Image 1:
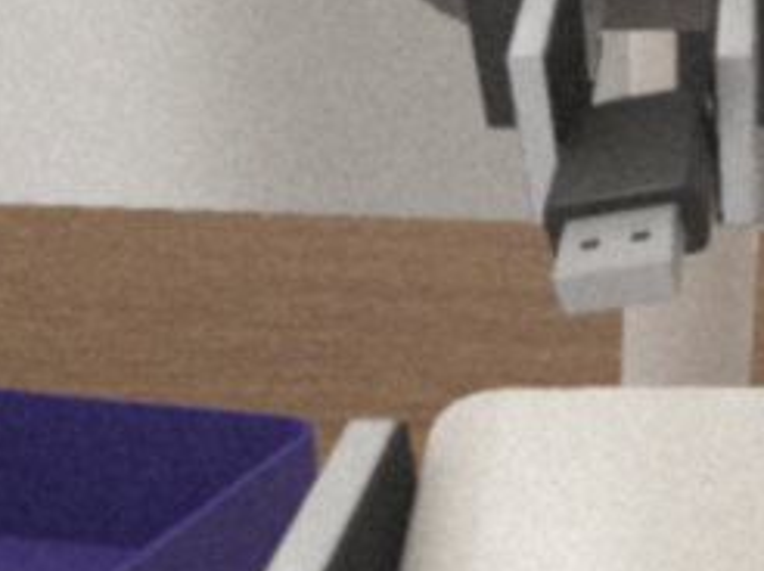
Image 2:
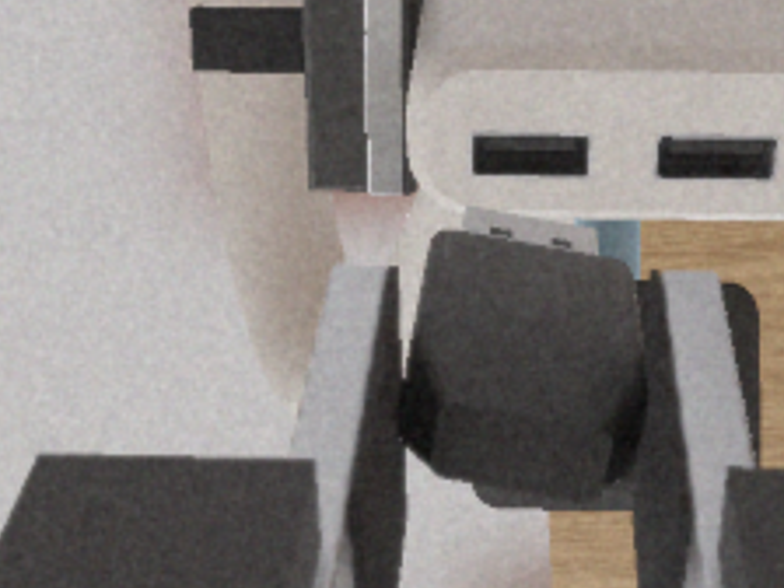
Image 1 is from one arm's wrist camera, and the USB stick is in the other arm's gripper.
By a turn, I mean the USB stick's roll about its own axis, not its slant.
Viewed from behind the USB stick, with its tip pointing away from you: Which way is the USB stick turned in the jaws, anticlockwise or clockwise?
clockwise
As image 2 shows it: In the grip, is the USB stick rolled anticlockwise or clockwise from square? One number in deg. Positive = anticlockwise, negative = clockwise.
-10
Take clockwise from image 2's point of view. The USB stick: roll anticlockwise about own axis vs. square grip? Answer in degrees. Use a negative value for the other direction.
-10
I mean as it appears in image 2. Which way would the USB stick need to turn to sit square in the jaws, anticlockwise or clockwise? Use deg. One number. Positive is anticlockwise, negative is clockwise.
+10
